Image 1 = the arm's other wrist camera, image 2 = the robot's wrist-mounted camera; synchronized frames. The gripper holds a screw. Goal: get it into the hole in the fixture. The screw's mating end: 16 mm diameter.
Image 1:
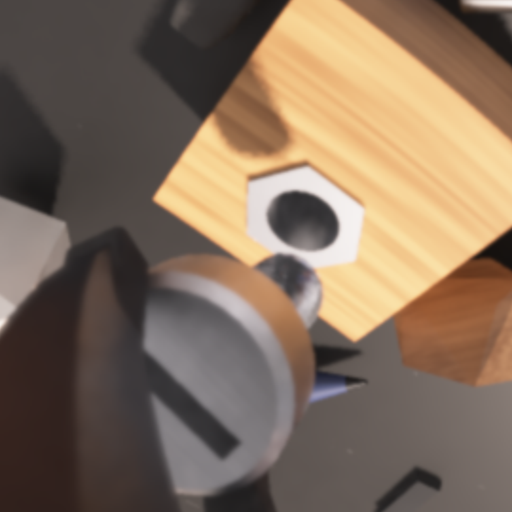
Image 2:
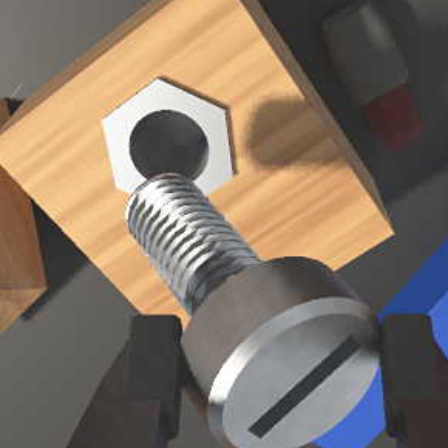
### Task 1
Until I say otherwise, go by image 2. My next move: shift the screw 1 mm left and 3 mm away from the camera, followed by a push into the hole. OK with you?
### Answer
No. That move goes the wrong way. Tilt the screw's tail end 28.7° left, pivoting on its tip. Move the screw 1 mm left and 3 mm towards the camera. Then guide it straight in.
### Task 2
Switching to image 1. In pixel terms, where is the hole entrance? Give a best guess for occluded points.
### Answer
[302, 221]
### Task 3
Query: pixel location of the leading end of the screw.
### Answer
[285, 291]
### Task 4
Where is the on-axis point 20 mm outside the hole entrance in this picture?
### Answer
[277, 280]
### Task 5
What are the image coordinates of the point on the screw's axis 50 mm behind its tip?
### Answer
[184, 382]
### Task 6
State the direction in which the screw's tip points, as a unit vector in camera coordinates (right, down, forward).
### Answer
[0.40, -0.32, 0.86]
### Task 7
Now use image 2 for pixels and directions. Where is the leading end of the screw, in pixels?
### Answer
[162, 208]
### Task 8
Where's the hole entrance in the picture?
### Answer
[169, 149]
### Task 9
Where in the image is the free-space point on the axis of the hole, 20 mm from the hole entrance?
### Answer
[160, 183]
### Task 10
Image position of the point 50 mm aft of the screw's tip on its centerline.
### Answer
[291, 371]
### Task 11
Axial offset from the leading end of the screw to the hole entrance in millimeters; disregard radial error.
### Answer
24 mm
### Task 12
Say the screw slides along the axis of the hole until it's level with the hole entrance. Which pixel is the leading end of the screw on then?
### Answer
[172, 165]
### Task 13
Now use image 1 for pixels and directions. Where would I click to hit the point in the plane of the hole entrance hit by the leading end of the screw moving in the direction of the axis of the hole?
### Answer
[316, 218]
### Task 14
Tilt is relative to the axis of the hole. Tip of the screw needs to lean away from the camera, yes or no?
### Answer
No
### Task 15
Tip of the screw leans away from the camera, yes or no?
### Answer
Yes
